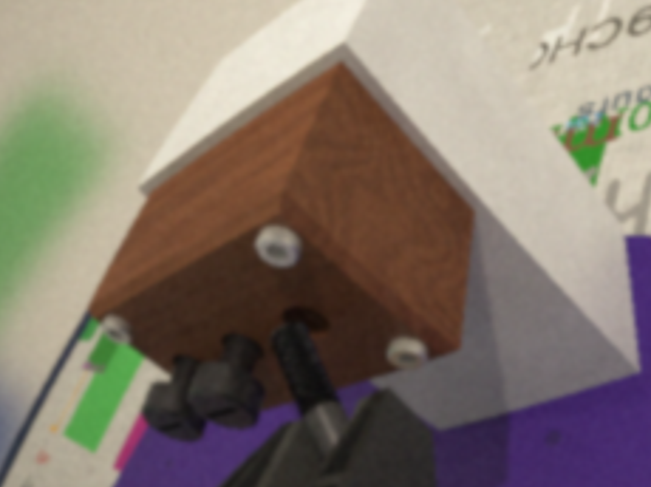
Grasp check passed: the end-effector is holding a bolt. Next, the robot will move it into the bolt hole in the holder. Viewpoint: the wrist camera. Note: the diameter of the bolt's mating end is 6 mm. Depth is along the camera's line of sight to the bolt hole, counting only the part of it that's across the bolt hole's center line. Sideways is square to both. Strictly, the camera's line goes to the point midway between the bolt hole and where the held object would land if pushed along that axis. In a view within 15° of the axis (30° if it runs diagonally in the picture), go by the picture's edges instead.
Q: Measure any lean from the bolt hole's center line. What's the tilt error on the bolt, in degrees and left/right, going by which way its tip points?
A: 34° left
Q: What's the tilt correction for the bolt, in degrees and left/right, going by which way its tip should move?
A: 34° right
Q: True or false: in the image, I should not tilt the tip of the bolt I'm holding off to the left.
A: True
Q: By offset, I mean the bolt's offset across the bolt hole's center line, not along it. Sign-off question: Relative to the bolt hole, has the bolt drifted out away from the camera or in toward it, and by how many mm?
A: In toward the camera, 1.4 mm
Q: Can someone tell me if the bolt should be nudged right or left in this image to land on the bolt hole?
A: It should be nudged right.
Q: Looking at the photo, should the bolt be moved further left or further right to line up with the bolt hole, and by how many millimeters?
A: Further right, 2.0 mm
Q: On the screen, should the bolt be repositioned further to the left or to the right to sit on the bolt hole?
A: It should be repositioned further to the right.
